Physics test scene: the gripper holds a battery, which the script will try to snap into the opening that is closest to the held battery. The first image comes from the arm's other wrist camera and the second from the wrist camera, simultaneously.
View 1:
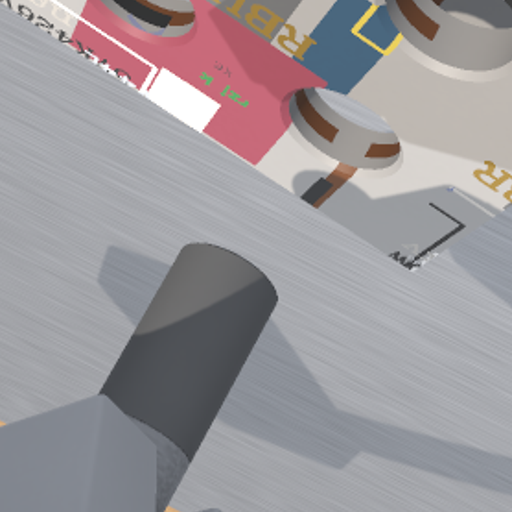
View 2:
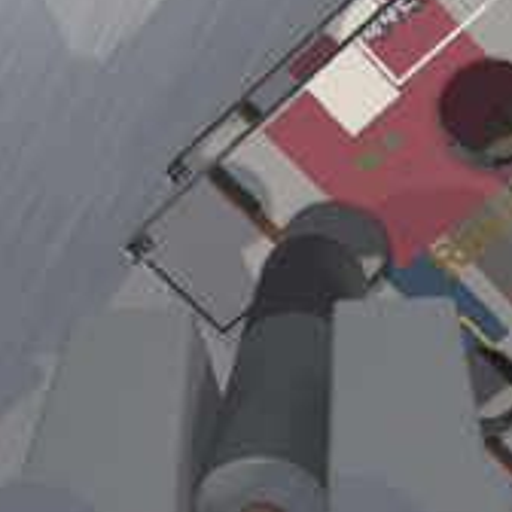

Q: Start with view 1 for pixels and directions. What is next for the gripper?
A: Shift the battery 0.0029 m right and 0.0030 m closer to the camera. Then push it straight in.
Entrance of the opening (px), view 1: (341, 134)
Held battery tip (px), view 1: (230, 273)
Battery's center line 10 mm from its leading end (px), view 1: (182, 360)
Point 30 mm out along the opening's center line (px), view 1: (201, 391)
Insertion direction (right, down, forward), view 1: [0.44, -0.85, 0.29]
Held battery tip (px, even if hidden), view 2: (313, 282)
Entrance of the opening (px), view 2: (332, 255)
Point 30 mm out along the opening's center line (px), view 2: (307, 378)
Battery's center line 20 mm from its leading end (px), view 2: (294, 373)
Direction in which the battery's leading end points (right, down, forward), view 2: [-0.02, -0.42, 0.91]
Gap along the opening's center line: 0.0172 m
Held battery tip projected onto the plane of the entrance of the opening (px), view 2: (327, 219)
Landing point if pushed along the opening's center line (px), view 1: (308, 133)
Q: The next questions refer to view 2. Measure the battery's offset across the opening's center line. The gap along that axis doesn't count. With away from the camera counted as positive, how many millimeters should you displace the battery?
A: 3.9 mm
